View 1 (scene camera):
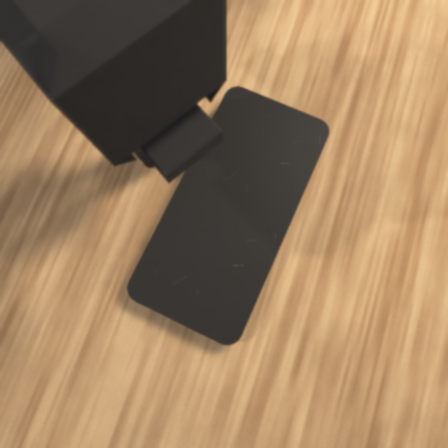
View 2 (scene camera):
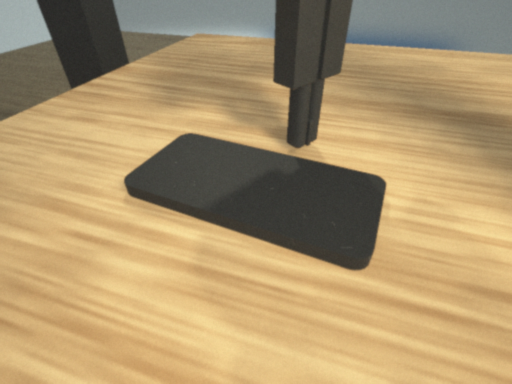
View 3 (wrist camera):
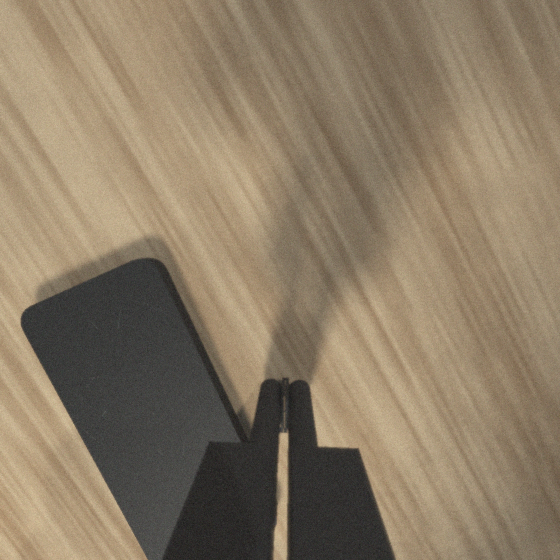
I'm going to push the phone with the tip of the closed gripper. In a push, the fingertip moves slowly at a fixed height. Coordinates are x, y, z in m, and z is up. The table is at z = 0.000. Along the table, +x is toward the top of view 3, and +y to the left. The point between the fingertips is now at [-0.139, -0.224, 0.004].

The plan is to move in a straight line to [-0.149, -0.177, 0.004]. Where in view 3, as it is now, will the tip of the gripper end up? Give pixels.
[185, 410]

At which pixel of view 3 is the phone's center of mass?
[157, 419]

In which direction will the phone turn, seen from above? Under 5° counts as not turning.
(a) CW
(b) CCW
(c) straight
c

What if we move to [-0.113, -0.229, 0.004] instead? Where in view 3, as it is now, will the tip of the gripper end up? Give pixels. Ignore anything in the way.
[296, 338]

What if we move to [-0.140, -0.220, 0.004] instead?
[275, 394]
